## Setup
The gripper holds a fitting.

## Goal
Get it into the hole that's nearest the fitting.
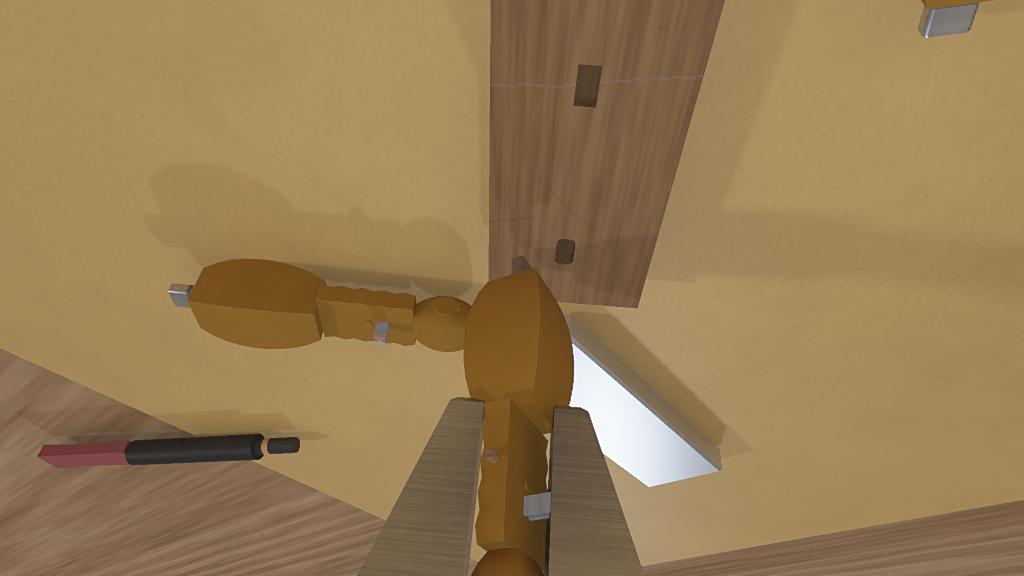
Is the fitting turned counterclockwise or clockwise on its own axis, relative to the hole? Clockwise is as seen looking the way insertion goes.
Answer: counterclockwise

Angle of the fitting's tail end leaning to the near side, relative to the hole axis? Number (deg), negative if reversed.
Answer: 1

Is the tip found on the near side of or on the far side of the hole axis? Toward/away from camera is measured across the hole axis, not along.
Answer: far side

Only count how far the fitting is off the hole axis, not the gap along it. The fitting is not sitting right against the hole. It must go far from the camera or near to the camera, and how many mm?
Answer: Near to the camera, by 1.5 mm.

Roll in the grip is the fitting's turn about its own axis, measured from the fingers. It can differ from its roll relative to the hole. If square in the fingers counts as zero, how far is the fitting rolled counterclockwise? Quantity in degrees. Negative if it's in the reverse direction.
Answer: 28

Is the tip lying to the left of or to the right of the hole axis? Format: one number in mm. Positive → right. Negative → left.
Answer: -5.9

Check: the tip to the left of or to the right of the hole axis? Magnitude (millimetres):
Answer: 5.9 mm left

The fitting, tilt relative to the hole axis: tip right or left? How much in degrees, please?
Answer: 2° left
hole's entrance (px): (564, 251)
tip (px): (523, 266)
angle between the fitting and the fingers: 2°
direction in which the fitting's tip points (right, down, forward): [0.04, -0.75, 0.66]
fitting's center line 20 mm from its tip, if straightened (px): (513, 383)
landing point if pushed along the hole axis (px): (524, 256)
